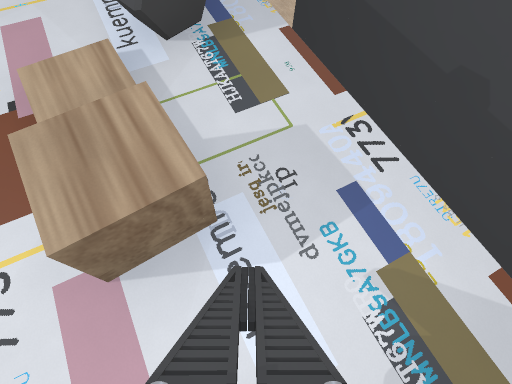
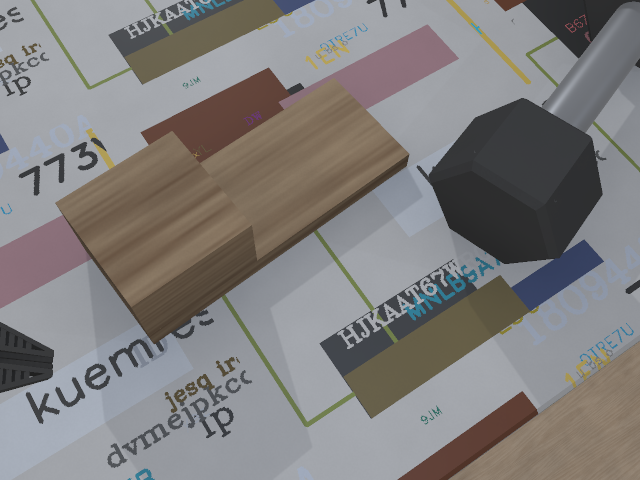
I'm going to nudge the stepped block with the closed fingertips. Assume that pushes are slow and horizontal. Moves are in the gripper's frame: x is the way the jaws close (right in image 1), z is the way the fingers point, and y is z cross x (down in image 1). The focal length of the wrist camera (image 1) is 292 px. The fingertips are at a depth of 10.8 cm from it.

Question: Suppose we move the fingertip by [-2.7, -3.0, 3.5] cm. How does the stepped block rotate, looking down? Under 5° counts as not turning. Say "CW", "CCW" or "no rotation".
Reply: CCW
